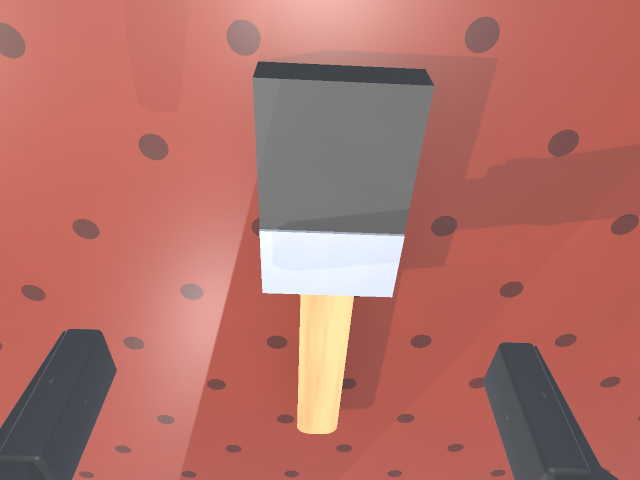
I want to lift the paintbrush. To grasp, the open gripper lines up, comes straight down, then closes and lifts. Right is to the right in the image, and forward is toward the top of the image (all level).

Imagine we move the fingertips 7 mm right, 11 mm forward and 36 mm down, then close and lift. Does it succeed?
Yes

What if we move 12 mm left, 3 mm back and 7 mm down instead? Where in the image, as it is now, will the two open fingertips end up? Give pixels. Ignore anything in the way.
(78, 337) and (438, 348)

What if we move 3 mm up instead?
(106, 359) and (493, 371)

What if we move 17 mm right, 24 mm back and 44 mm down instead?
(219, 294) and (486, 303)
